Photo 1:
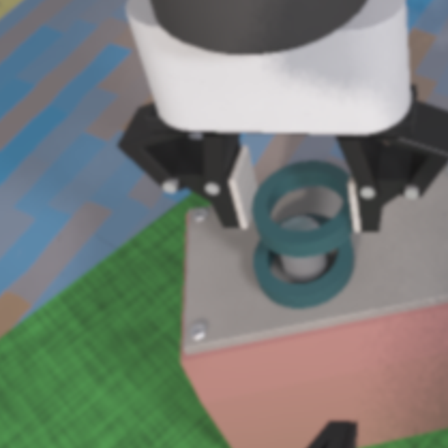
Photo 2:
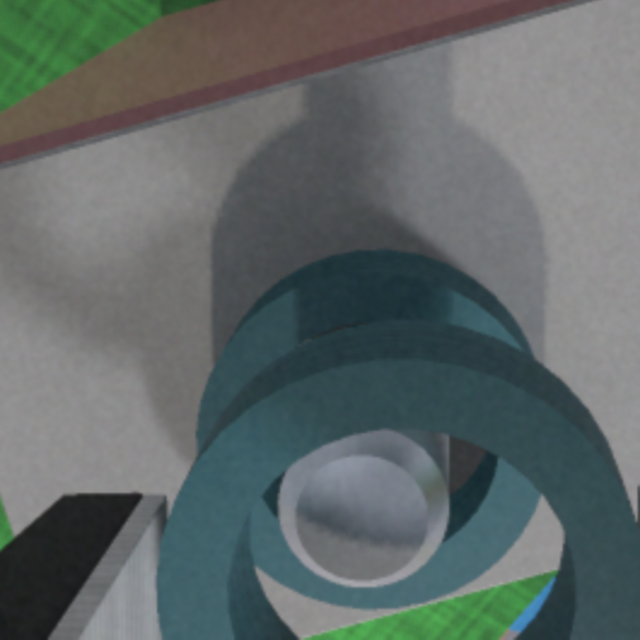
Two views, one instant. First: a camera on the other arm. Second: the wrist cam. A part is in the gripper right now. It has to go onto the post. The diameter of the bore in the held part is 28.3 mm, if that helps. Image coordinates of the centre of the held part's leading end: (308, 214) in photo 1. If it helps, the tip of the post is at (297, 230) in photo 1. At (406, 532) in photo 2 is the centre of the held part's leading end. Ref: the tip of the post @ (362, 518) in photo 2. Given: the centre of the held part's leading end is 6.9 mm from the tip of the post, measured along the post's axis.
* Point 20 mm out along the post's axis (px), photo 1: (289, 198)
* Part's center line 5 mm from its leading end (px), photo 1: (306, 206)
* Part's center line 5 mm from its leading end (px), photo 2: (404, 565)
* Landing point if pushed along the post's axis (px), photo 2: (409, 491)
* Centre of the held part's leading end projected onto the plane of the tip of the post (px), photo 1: (310, 225)

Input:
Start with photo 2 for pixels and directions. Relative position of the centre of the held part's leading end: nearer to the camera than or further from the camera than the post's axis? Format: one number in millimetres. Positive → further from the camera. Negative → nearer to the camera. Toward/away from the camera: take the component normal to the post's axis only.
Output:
-3.3

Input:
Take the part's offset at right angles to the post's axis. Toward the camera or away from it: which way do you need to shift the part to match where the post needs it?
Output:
Away

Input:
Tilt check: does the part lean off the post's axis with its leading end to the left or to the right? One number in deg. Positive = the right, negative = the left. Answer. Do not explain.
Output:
0

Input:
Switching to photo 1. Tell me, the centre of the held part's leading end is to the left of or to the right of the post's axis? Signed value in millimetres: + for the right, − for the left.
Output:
5.3
